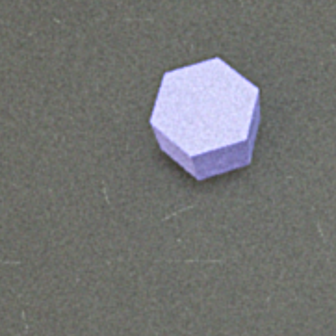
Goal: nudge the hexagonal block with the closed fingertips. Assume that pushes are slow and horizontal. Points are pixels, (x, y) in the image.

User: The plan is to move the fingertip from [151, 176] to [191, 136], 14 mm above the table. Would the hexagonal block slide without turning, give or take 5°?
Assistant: Yes.
